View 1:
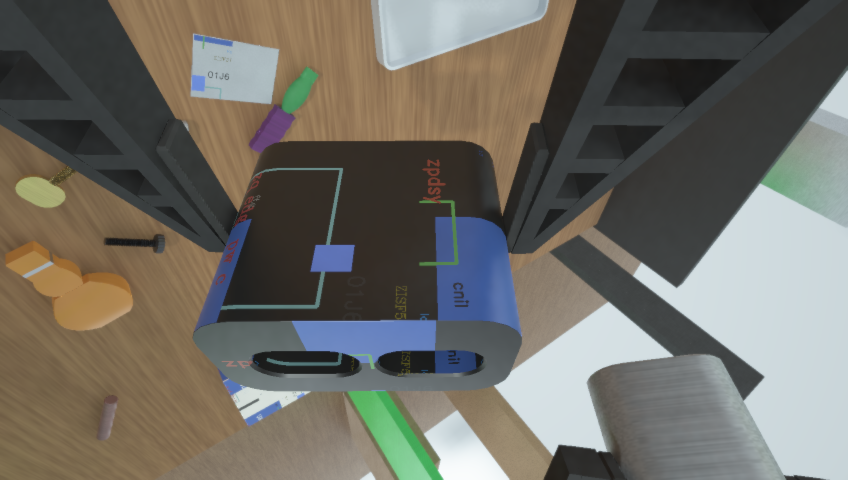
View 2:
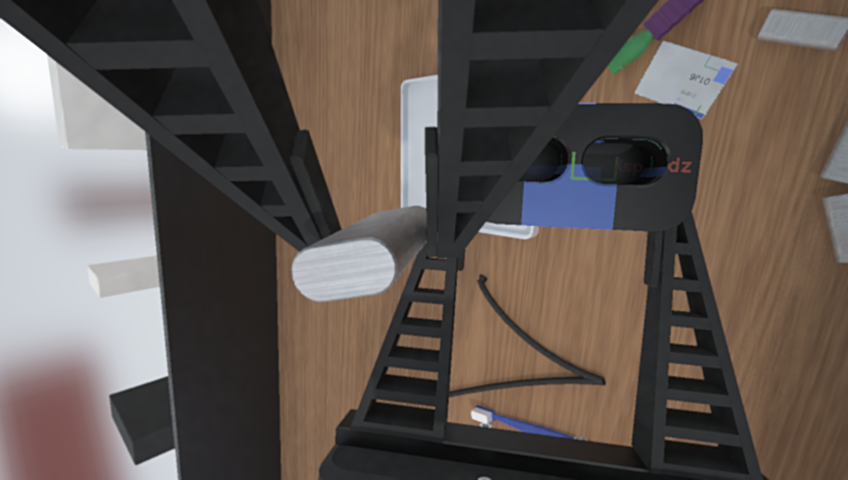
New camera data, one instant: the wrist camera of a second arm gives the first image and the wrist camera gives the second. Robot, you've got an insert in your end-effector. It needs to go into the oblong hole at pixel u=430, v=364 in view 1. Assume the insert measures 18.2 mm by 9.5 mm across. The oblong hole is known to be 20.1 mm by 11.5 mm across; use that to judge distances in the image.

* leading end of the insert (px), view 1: [651, 372]
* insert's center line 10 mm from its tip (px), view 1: [682, 447]
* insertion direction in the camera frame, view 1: [0.00, -0.78, 0.63]
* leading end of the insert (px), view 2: [400, 226]
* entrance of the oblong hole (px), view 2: [528, 159]
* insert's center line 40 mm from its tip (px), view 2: [344, 269]
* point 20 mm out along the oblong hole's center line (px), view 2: [537, 155]
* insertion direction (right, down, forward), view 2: [0.15, -0.15, 0.98]
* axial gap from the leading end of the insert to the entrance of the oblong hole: 9 mm
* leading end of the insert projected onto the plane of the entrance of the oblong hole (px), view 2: [407, 223]
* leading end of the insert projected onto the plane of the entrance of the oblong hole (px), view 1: [631, 317]
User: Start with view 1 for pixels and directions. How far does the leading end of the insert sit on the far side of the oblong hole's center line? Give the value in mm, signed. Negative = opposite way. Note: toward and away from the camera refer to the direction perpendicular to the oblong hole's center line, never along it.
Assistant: -10
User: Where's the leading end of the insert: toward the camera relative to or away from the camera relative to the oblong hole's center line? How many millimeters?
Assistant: toward, 10 mm
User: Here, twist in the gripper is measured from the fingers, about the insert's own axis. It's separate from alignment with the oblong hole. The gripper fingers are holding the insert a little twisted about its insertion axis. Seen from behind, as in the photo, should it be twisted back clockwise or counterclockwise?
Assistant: Clockwise
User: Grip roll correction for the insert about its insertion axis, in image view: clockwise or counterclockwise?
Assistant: clockwise
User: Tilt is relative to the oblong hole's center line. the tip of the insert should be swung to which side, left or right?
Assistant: right
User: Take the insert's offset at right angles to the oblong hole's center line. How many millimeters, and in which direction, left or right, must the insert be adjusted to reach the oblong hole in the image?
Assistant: 35 mm, left
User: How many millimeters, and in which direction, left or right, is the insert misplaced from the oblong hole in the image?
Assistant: 35 mm, right
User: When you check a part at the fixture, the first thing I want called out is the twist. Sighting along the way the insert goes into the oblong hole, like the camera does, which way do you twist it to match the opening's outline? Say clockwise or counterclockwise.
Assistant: clockwise
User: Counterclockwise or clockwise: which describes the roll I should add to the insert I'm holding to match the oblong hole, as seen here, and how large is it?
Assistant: Clockwise, 13°.
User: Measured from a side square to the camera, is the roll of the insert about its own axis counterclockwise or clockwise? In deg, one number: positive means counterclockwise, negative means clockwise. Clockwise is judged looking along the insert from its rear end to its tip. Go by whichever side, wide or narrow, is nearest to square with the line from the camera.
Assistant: -17
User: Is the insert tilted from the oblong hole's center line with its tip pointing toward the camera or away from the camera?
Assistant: away
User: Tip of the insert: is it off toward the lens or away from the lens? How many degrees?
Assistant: Away from the lens, 3°
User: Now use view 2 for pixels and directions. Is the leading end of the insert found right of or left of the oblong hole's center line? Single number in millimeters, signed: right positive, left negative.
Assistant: -32
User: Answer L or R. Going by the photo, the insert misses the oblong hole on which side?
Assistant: L
